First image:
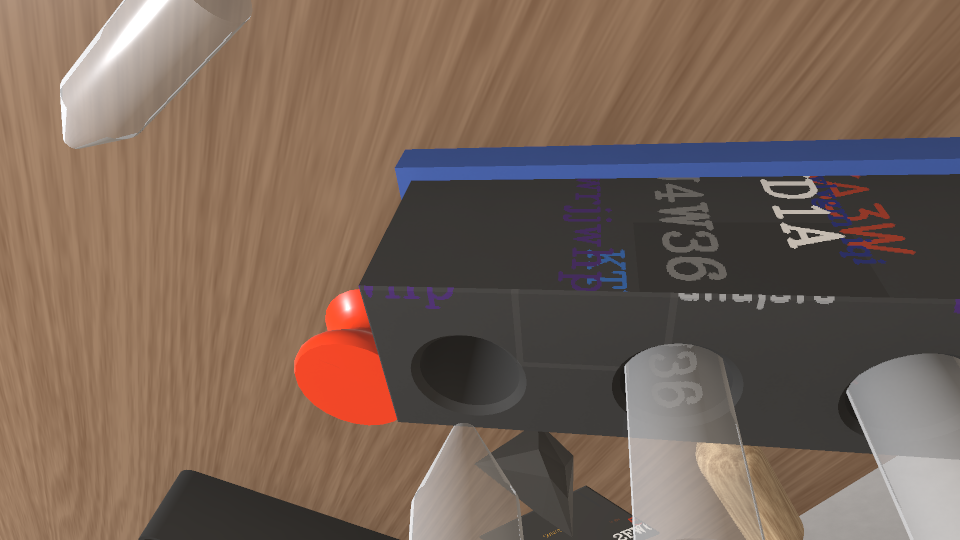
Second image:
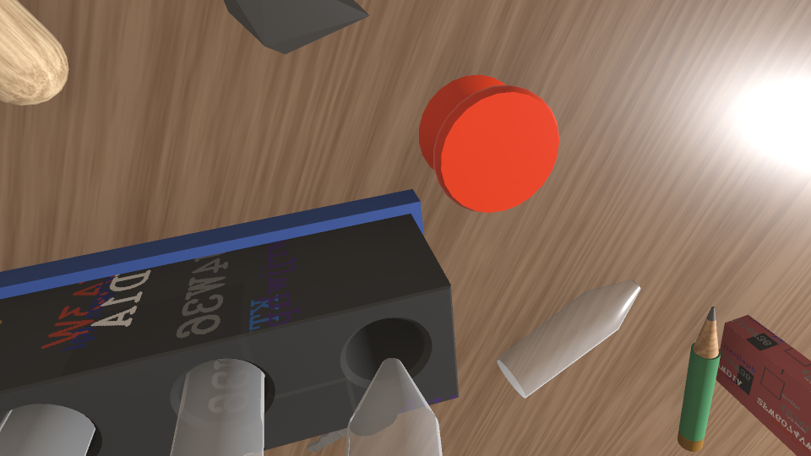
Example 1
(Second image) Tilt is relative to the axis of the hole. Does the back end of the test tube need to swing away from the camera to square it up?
No

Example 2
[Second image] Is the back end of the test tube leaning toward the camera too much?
No

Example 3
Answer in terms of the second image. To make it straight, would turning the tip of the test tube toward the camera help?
No

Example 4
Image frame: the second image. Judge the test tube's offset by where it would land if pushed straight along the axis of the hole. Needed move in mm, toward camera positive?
-6.9 mm

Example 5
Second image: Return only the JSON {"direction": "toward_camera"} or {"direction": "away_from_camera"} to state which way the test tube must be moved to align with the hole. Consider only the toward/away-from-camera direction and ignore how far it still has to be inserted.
{"direction": "away_from_camera"}

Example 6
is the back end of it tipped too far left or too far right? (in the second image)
left
